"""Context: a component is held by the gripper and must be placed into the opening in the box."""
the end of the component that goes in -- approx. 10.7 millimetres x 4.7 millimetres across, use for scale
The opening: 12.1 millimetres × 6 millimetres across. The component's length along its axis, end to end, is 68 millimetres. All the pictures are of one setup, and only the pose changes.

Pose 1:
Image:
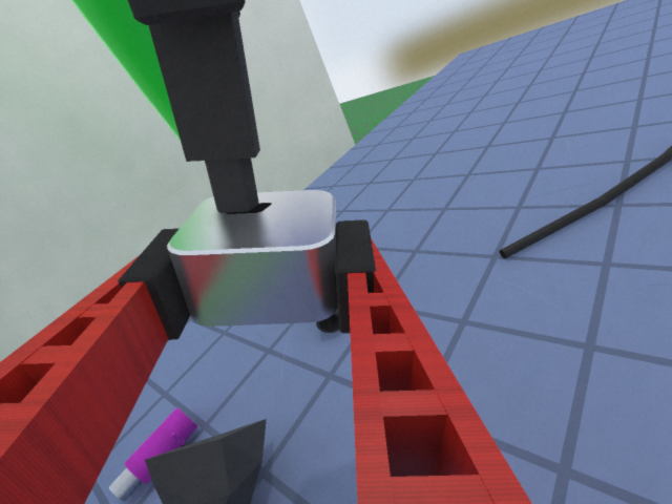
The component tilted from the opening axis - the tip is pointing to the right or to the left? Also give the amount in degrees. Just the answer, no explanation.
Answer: 0°
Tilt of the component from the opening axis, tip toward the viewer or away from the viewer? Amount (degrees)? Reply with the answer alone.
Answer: away, 1°
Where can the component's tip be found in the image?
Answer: (235, 208)

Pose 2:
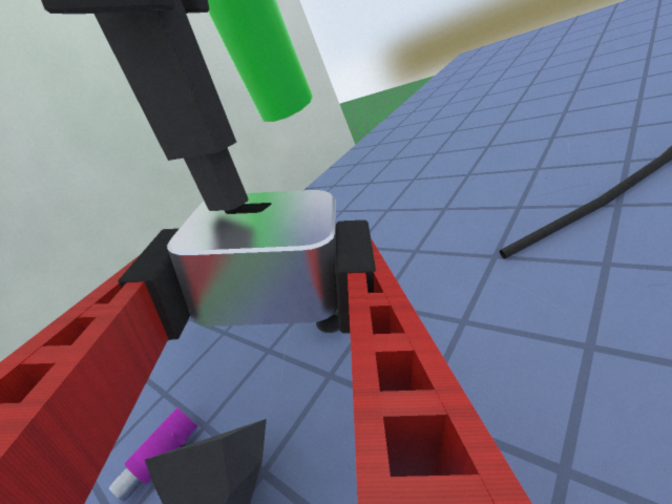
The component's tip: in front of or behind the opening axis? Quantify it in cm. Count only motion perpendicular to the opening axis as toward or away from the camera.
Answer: in front, 0.26 cm
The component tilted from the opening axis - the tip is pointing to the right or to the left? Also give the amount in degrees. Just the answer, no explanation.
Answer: right, 11°
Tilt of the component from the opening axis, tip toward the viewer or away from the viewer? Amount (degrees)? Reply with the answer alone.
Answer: toward, 4°
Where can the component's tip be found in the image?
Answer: (226, 206)

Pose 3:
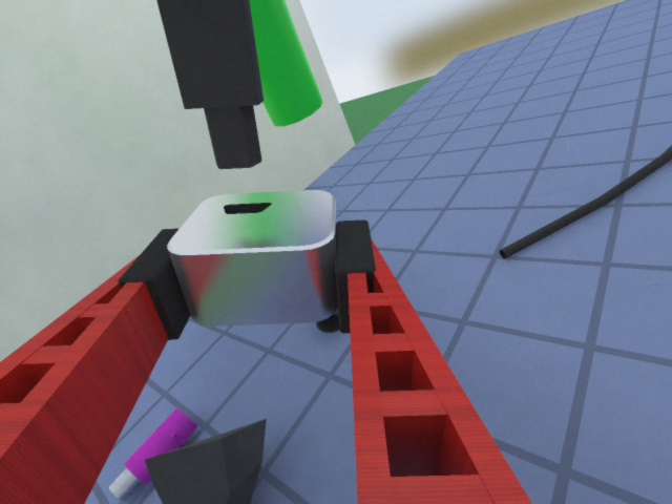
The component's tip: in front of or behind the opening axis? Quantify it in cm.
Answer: 0.00 cm
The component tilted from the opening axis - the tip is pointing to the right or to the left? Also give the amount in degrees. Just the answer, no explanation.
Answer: 0°
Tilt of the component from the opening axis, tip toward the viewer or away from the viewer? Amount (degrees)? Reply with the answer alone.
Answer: 0°
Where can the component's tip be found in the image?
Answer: (237, 165)

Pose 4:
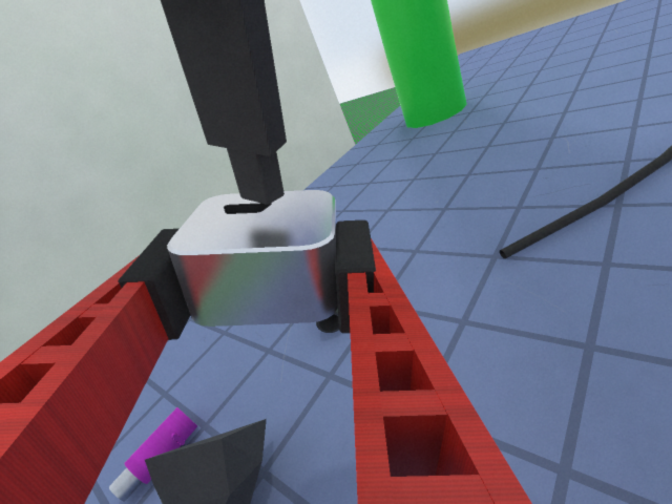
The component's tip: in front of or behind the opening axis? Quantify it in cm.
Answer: in front, 0.50 cm
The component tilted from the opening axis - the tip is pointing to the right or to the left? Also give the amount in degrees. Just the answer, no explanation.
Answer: right, 4°
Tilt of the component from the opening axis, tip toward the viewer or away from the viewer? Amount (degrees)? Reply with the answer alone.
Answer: away, 13°
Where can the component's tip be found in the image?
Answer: (259, 196)

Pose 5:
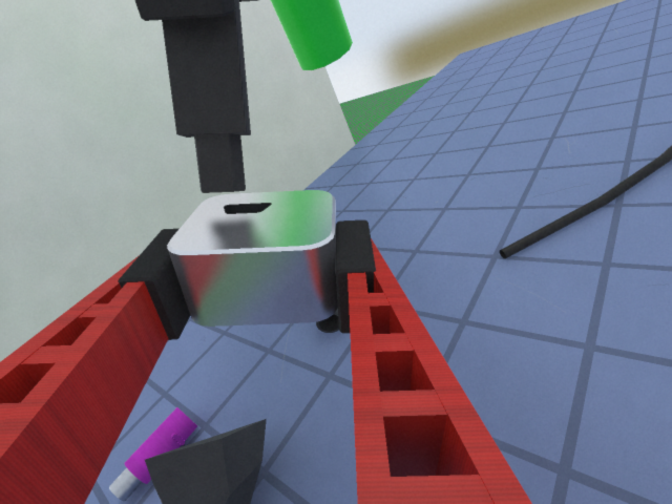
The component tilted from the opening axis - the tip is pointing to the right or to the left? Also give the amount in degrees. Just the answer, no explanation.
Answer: left, 6°
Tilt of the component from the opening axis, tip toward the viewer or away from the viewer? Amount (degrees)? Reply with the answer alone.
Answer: toward, 17°
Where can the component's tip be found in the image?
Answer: (221, 192)

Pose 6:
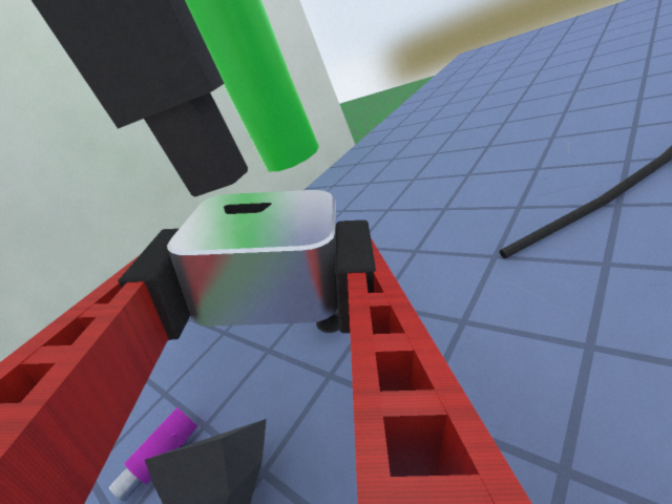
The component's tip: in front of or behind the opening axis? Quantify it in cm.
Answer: in front, 2.39 cm
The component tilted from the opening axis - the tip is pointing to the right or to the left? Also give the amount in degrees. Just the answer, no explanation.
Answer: right, 16°
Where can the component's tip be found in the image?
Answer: (217, 185)
